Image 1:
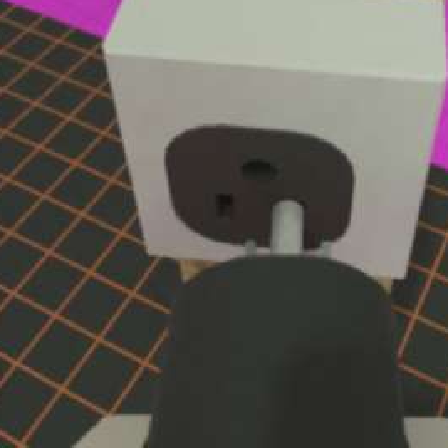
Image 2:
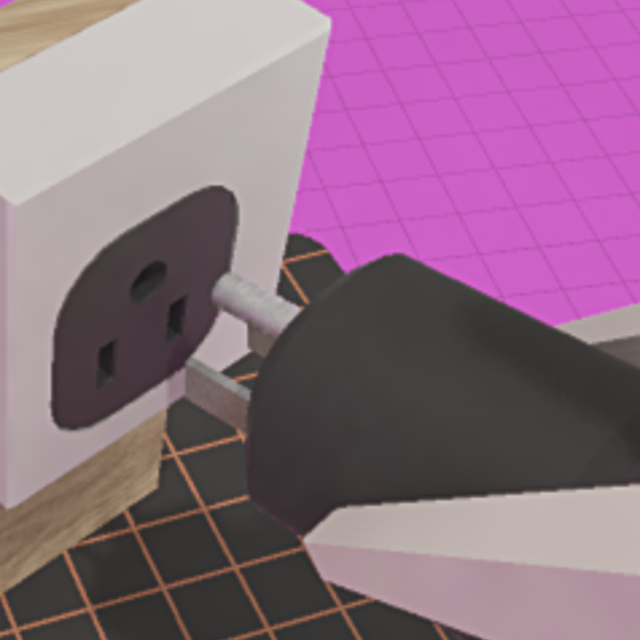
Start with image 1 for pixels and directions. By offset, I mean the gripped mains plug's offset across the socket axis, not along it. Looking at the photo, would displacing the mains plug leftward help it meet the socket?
Yes

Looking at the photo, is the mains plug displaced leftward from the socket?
No

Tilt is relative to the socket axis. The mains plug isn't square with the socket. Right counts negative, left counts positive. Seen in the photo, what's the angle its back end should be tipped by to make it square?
3.9°

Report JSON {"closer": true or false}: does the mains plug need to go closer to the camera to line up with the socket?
{"closer": false}

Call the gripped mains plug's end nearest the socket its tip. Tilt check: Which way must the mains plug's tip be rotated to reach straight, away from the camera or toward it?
The tip must be rotated 6.1° toward the camera.

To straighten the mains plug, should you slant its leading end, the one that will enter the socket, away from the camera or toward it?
toward

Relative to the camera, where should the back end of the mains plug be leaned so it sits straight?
Away from the camera
